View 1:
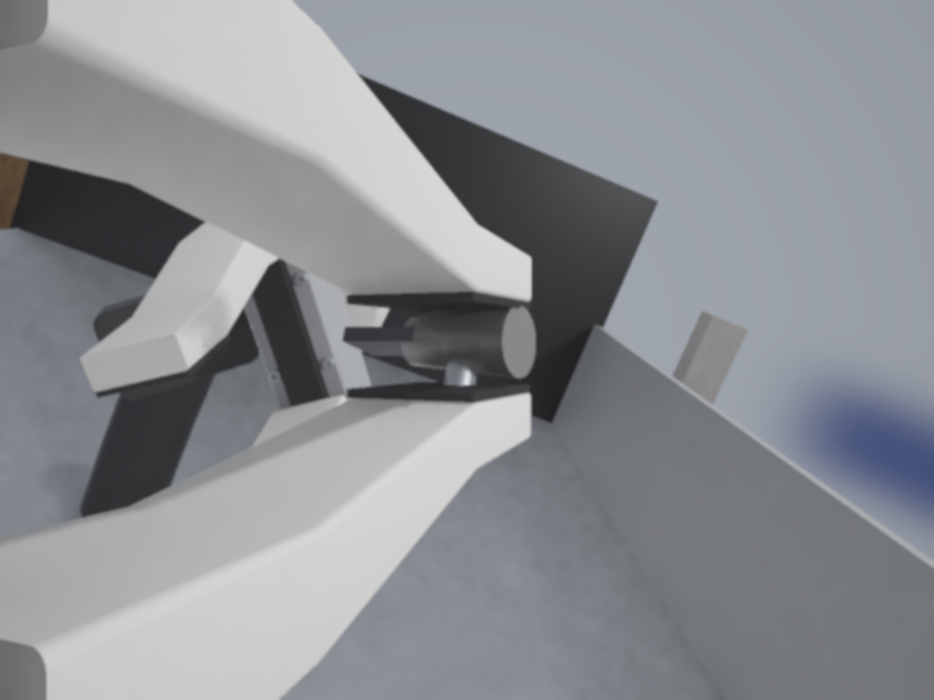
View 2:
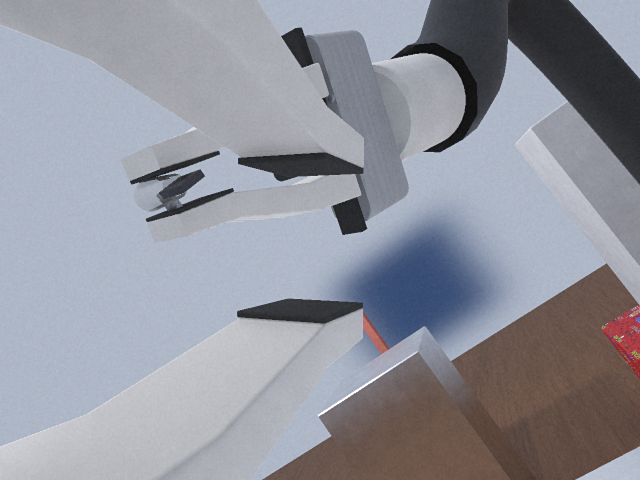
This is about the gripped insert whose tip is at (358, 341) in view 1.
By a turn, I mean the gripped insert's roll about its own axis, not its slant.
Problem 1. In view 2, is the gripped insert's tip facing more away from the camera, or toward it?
Toward
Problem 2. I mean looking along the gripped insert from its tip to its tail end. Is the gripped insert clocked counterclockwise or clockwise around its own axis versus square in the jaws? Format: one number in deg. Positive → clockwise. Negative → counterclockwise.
-16
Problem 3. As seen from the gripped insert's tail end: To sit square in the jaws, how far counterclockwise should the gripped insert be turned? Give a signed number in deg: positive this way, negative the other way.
16
